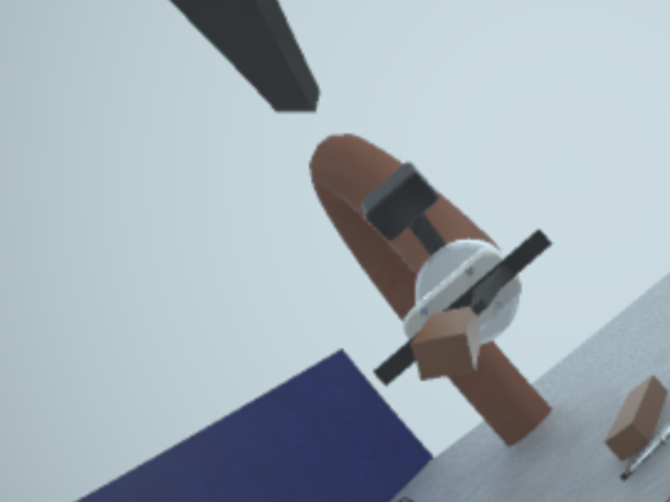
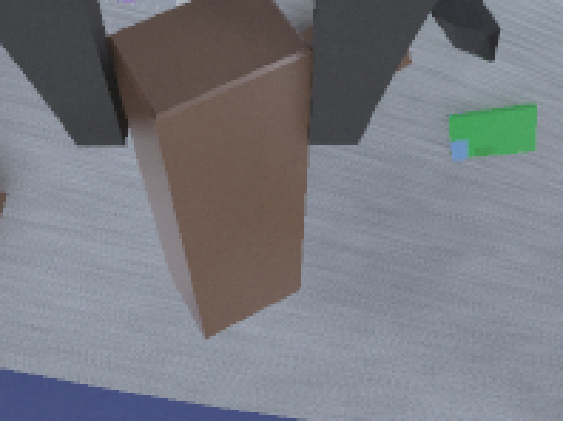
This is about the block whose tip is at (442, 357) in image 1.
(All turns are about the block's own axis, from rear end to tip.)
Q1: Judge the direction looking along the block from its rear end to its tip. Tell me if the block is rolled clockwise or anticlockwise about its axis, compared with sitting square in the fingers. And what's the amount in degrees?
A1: Anticlockwise, 29 degrees
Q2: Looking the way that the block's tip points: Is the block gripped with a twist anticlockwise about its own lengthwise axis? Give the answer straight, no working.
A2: Yes
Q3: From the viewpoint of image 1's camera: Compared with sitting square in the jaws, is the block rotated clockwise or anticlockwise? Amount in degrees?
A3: Clockwise, 29 degrees
